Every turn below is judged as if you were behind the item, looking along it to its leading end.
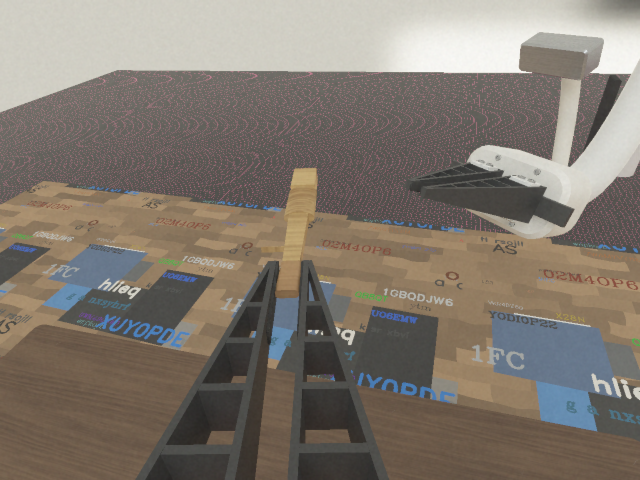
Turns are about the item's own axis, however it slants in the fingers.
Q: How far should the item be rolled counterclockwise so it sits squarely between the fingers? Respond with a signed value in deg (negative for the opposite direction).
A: -3
